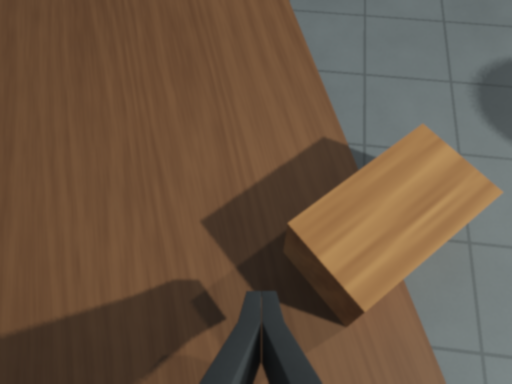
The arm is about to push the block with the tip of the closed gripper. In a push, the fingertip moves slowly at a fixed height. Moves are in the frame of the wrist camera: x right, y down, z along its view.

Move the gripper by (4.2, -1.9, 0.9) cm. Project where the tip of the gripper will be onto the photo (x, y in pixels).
(372, 253)

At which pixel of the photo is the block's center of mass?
(385, 224)

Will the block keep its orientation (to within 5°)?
No

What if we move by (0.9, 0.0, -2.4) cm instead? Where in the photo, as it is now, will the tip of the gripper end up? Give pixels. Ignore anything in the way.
(292, 334)

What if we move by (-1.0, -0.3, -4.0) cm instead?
(223, 345)

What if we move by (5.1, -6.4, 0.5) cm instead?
(401, 129)
